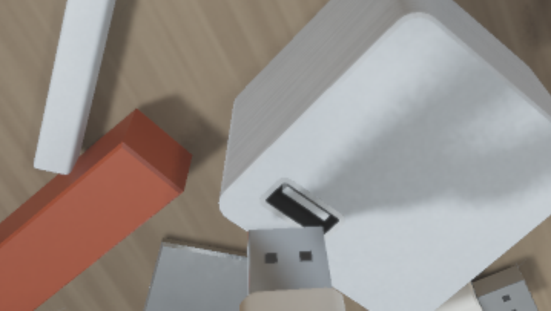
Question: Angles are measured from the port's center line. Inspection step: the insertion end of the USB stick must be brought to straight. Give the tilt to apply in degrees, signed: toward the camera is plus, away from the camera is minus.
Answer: -3°
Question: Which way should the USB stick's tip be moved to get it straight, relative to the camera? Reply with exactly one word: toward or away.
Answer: away
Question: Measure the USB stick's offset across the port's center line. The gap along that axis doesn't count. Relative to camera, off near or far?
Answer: Far
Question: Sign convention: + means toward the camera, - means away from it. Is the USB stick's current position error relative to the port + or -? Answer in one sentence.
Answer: The error is -.
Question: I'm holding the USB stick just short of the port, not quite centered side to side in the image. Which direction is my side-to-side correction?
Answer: Rightward.
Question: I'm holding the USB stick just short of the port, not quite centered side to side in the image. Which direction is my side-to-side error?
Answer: Leftward.
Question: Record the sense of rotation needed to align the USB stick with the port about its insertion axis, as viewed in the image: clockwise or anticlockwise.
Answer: clockwise
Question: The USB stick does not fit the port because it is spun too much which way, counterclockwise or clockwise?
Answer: counterclockwise
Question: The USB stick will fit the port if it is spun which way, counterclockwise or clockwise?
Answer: clockwise
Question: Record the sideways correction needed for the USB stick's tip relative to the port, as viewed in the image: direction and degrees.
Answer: Right, 4°
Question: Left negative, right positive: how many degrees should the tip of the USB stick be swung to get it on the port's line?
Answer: 4°
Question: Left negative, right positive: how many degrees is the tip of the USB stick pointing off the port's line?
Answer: -4°
